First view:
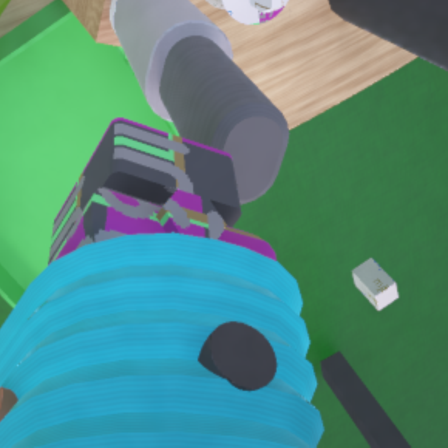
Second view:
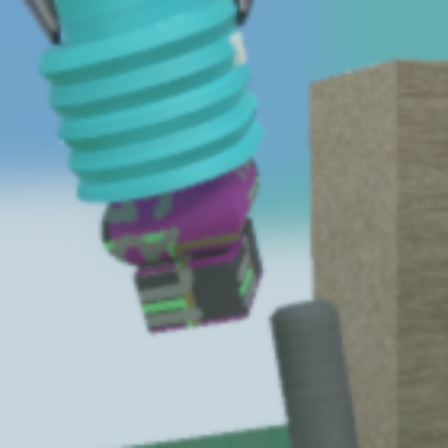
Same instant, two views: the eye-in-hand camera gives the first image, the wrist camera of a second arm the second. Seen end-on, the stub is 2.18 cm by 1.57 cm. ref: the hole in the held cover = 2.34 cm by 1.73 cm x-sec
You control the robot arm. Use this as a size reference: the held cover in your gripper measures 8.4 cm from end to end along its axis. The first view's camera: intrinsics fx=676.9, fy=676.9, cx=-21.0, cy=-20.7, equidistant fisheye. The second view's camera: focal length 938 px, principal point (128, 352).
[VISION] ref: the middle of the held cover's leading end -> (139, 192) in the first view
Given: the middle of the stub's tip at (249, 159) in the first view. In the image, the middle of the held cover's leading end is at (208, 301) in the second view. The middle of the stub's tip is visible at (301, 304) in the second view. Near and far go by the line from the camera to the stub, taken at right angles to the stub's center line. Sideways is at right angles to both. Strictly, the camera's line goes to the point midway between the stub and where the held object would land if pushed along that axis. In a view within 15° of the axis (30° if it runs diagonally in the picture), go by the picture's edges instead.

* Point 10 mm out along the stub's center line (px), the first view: (265, 182)
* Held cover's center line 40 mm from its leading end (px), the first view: (137, 385)
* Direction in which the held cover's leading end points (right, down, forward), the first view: [0.18, -0.44, 0.88]
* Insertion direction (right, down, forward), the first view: [0.08, -0.17, 0.98]
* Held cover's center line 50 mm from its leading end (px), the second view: (152, 85)
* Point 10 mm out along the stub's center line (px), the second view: (294, 262)
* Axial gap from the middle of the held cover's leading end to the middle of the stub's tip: 5.0 mm
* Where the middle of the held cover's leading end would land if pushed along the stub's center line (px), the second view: (212, 322)
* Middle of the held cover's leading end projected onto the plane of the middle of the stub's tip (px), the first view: (136, 179)
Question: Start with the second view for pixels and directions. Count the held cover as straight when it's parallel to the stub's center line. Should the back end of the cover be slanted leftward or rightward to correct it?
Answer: It should be slanted rightward.
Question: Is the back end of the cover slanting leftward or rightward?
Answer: It slants leftward.
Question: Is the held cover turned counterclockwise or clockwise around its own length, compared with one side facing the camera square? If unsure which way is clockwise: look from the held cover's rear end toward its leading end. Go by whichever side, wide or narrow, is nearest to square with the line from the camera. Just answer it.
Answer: Clockwise
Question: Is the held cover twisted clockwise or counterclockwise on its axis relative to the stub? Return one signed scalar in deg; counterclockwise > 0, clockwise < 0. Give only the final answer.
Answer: -9.9
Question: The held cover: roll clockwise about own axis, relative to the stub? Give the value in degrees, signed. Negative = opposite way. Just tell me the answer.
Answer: +9.9
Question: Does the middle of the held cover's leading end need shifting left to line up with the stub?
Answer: No
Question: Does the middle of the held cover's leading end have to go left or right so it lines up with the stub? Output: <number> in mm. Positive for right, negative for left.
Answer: +21.0
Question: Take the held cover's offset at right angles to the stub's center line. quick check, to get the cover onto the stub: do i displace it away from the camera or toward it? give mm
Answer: away from the camera, 6.7 mm
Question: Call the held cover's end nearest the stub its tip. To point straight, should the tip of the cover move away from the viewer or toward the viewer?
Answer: toward
